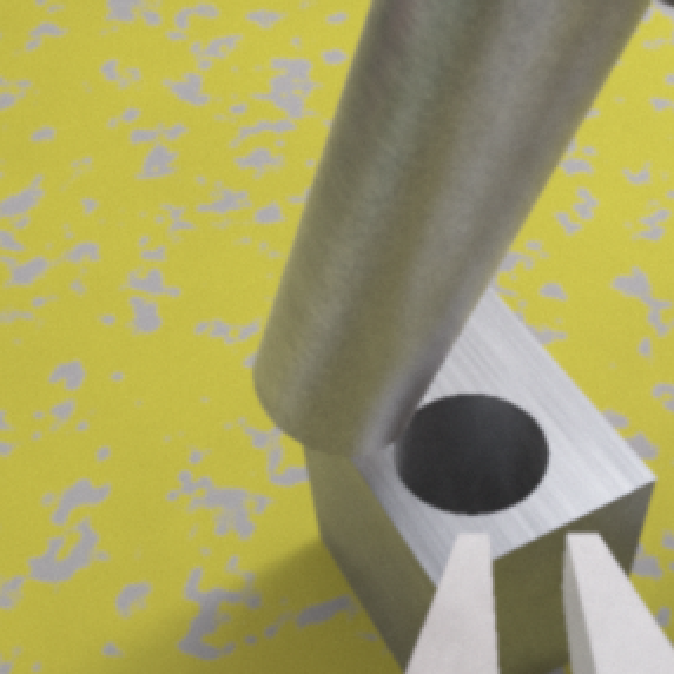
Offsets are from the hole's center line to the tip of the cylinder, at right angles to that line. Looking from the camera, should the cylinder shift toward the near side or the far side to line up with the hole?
Near side
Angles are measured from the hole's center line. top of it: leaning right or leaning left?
right
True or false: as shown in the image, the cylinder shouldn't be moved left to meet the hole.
True
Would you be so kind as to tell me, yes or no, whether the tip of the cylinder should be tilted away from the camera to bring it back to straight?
No
